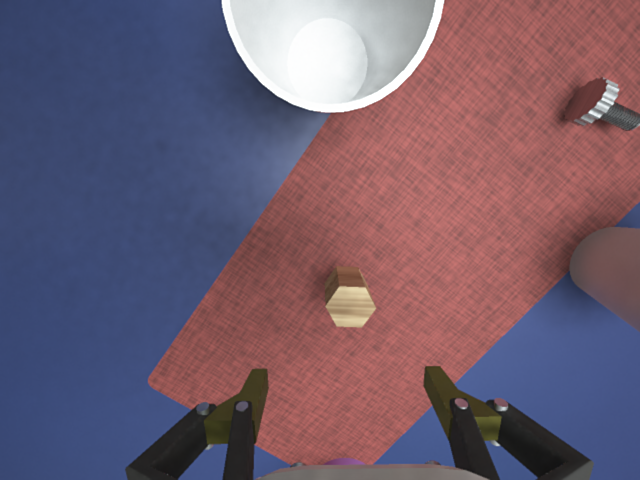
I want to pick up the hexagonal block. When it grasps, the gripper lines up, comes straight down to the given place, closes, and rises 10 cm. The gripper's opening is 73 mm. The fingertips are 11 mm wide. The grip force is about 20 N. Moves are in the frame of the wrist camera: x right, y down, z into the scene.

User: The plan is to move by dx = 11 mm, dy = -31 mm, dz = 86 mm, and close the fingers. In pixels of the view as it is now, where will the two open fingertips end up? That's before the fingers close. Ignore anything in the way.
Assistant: (302, 284) and (398, 282)

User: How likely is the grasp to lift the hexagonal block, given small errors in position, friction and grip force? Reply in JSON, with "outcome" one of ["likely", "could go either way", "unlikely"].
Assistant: {"outcome": "could go either way"}
